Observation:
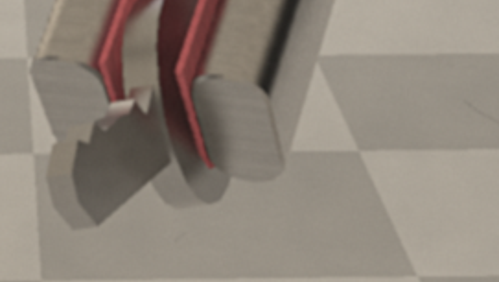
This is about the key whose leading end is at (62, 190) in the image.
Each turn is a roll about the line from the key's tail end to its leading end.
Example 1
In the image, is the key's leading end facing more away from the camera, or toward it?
Toward
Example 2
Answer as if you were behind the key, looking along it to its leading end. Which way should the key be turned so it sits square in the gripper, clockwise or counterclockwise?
Counterclockwise
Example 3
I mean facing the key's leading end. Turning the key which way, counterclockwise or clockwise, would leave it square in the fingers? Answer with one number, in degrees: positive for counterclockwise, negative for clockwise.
-15.4
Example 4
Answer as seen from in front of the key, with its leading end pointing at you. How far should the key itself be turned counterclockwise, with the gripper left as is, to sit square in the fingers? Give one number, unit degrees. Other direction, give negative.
-15.4
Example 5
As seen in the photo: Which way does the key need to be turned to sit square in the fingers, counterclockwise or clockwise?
Clockwise
